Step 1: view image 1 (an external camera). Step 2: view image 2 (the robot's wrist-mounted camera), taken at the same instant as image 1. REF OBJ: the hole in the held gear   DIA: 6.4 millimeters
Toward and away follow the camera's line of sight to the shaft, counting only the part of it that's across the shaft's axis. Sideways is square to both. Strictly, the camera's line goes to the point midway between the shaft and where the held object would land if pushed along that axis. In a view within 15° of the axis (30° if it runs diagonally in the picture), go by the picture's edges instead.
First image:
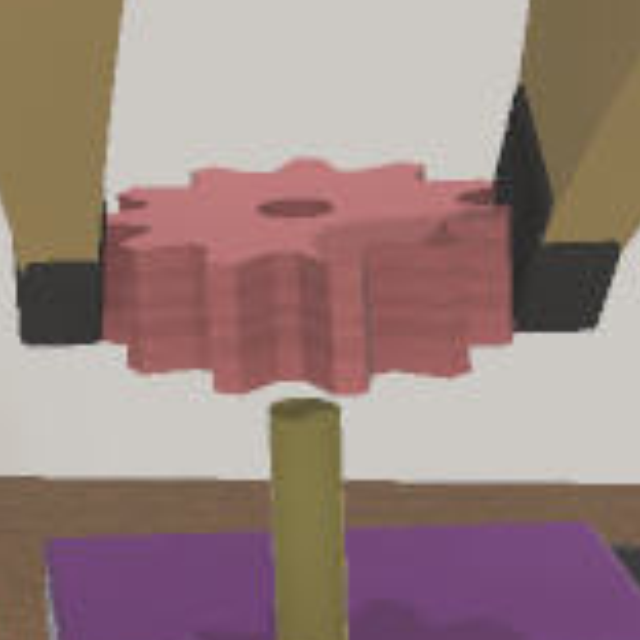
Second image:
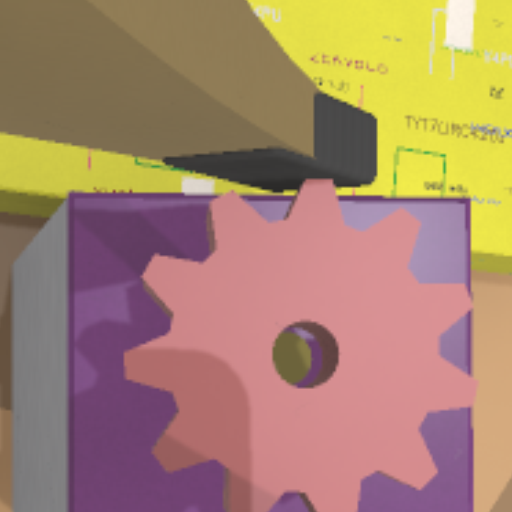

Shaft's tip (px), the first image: (304, 409)
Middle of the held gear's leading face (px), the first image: (302, 330)
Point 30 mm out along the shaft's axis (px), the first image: (293, 84)
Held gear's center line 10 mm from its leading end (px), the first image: (296, 223)
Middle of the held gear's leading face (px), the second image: (292, 358)
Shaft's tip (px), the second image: (284, 358)
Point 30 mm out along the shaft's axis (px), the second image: (322, 354)
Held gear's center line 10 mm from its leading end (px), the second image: (304, 355)
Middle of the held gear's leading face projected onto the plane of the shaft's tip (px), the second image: (284, 359)
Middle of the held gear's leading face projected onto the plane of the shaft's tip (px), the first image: (305, 408)
